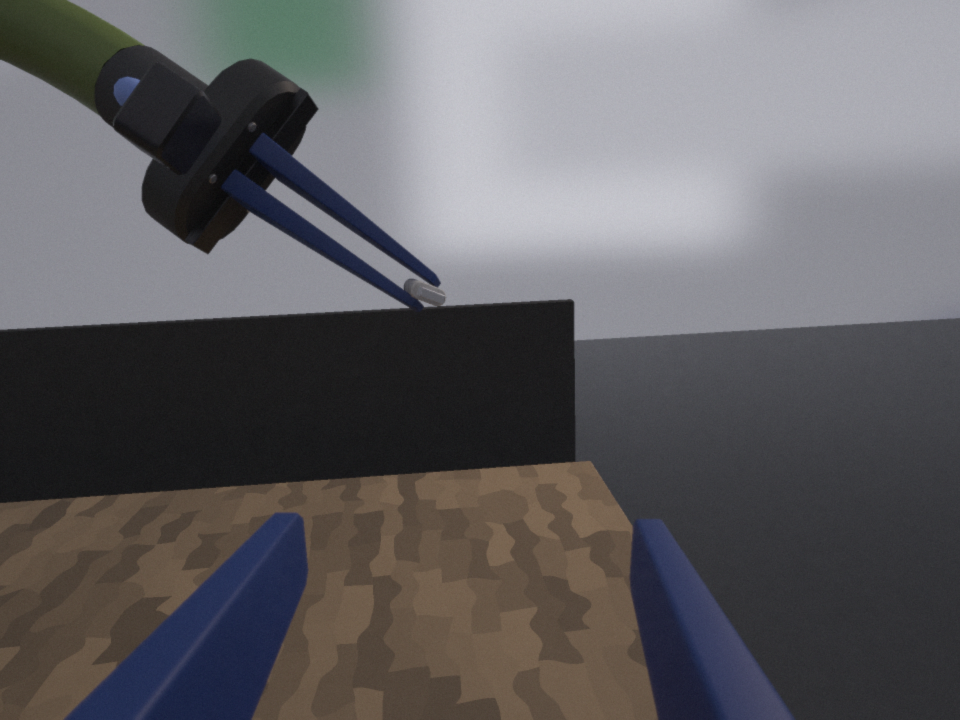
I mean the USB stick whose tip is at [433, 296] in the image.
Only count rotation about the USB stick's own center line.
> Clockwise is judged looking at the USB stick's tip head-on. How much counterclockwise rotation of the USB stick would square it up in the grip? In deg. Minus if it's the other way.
-16
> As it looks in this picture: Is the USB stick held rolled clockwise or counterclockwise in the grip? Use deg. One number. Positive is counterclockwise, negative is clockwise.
16
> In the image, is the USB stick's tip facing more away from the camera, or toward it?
Toward
